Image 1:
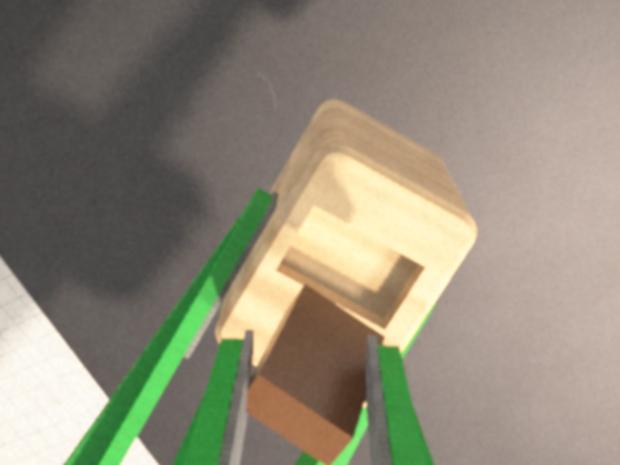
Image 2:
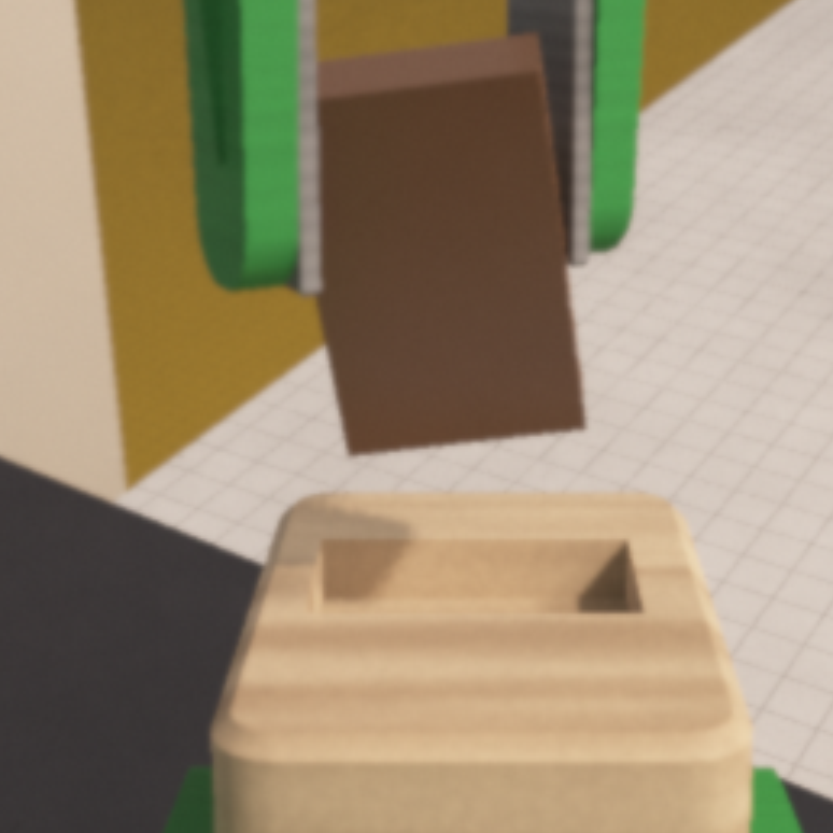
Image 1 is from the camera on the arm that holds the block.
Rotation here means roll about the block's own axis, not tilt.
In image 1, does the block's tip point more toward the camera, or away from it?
Away
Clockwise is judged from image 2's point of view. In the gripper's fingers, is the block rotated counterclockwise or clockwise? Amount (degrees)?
Clockwise, 28 degrees
